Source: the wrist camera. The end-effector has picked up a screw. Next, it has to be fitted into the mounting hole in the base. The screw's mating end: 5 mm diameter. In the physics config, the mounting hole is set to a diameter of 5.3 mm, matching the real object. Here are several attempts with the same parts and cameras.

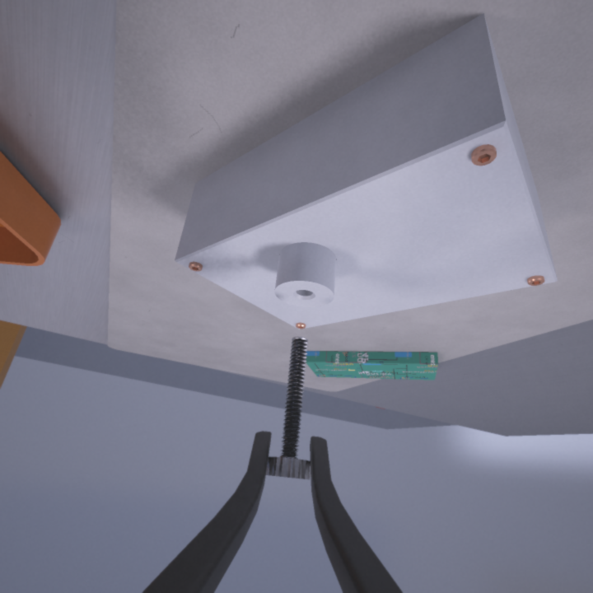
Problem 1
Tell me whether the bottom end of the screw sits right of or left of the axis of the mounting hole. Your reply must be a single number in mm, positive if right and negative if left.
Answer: 0.0
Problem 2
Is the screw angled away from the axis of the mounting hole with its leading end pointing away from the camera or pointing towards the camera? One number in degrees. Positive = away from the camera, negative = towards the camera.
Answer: 0
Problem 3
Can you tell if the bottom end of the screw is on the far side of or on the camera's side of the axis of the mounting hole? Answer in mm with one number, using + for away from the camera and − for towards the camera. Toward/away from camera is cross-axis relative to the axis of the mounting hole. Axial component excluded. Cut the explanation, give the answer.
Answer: 0.0
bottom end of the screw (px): [300, 339]
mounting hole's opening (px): [304, 294]
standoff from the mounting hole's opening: 14.7 mm

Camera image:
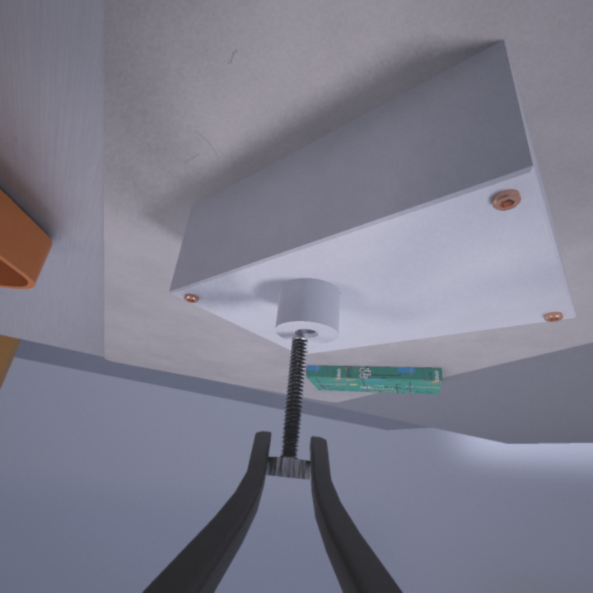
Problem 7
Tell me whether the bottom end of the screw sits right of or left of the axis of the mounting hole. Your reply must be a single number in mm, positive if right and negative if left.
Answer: -1.8
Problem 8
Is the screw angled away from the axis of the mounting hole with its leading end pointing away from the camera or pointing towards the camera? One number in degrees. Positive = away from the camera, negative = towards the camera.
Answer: 0
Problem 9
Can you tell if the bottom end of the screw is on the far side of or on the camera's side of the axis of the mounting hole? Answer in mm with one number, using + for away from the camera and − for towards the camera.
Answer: +2.0
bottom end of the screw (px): [300, 339]
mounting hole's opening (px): [306, 333]
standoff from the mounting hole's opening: 1.3 mm
